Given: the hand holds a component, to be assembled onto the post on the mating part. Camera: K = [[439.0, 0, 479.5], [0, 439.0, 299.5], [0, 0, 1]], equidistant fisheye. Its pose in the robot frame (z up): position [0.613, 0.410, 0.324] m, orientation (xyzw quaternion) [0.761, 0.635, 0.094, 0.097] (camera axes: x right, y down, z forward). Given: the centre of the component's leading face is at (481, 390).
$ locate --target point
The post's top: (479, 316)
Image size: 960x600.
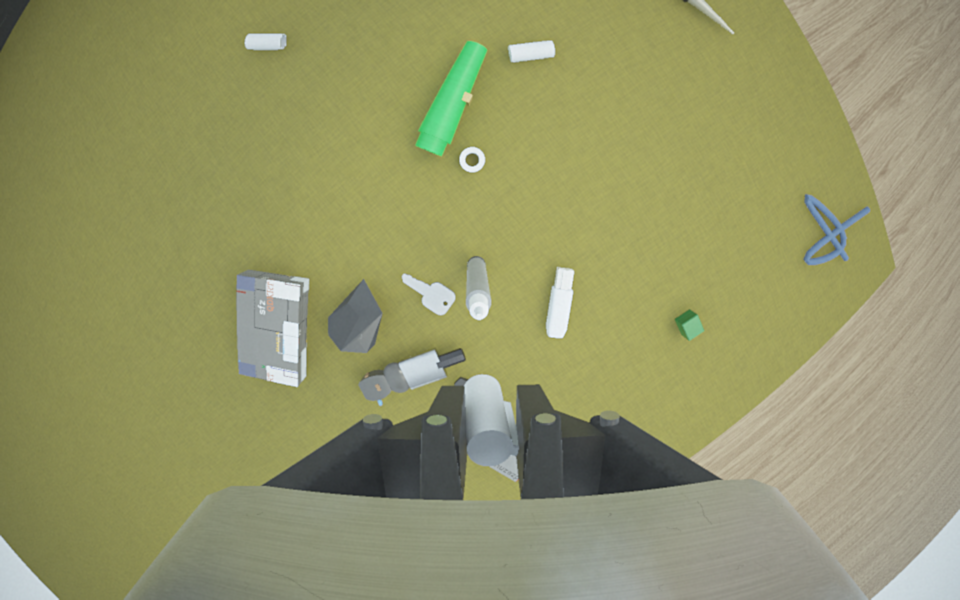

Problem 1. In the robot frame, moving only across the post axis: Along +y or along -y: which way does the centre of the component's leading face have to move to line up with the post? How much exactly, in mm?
+y, 1 mm

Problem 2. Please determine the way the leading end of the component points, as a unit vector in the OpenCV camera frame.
[-0.07, -0.31, 0.95]

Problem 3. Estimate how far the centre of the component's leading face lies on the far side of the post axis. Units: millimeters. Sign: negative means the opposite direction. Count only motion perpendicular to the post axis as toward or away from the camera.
+4

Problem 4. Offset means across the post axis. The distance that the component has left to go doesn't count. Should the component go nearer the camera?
Yes

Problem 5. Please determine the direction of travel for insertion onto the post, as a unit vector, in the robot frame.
[0.00, 0.00, -1.00]

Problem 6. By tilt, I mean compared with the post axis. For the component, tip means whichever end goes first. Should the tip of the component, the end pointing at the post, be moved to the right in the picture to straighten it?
Yes

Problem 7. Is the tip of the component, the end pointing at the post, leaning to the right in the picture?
No

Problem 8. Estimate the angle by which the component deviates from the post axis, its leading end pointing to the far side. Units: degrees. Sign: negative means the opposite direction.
-3

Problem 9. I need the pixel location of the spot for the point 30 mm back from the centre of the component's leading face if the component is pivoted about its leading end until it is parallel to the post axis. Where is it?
(484, 441)

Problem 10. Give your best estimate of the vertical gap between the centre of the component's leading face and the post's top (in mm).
68 mm

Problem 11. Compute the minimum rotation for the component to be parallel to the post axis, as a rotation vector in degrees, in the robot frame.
[2, -3, 0]

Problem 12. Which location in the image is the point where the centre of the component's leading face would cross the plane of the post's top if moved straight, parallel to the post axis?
(478, 324)

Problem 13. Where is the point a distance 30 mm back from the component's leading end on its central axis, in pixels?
(489, 445)
